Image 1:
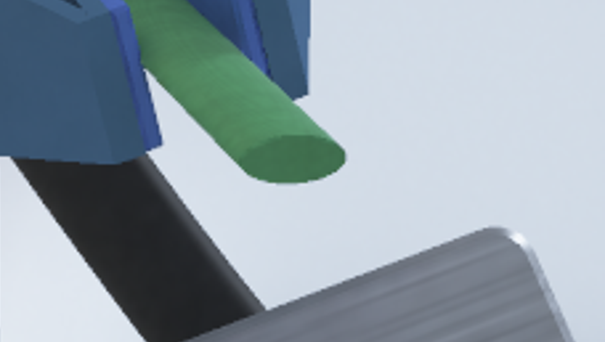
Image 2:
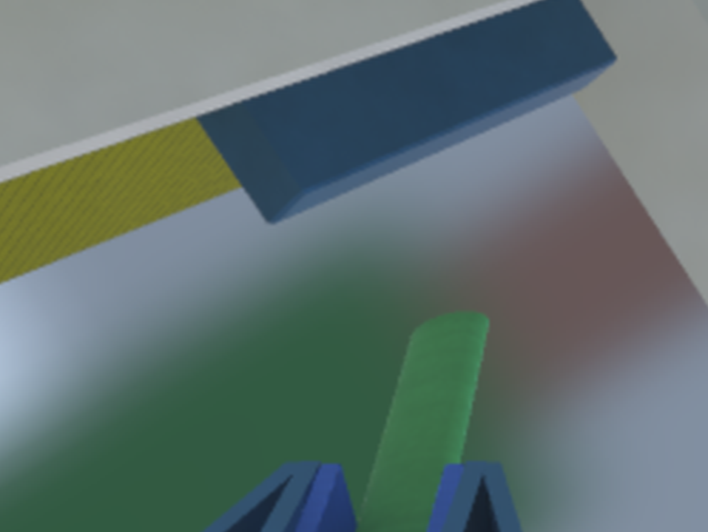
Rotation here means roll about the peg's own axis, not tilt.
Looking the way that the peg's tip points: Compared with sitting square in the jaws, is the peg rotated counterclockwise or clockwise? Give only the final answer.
counterclockwise
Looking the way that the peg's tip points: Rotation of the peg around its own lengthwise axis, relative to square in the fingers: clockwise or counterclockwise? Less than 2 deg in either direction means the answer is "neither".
counterclockwise
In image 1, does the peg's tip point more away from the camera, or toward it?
toward
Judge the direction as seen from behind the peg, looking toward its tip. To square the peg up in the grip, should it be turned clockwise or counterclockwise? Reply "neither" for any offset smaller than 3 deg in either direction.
clockwise
